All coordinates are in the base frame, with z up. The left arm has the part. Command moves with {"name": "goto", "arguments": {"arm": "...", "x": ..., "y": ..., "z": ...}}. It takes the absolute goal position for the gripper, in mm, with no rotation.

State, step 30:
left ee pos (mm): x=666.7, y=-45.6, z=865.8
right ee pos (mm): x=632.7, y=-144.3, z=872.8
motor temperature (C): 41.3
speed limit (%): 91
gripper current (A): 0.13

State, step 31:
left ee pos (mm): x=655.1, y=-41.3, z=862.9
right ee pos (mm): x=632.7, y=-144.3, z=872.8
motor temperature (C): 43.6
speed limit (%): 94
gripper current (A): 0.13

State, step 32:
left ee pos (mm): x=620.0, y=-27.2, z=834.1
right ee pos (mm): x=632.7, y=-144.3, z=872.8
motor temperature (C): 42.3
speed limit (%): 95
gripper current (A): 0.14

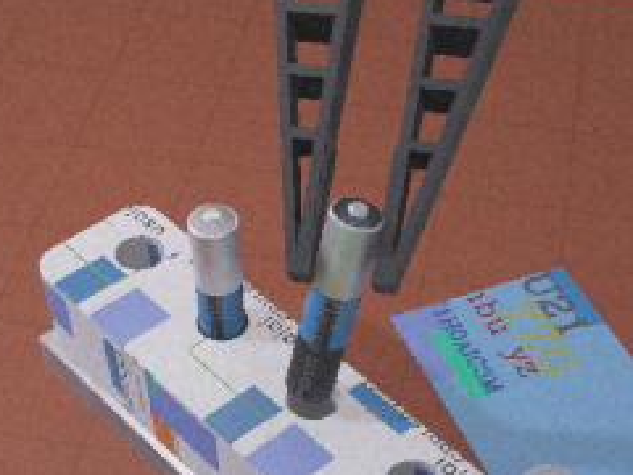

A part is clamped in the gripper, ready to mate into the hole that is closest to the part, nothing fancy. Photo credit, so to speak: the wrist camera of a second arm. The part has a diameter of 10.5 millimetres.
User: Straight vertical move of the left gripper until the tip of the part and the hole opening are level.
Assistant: {"name": "goto", "arguments": {"arm": "left", "x": 620.0, "y": -27.2, "z": 830.2}}

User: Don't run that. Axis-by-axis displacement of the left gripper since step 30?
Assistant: x=-46.7, y=18.4, z=-31.7
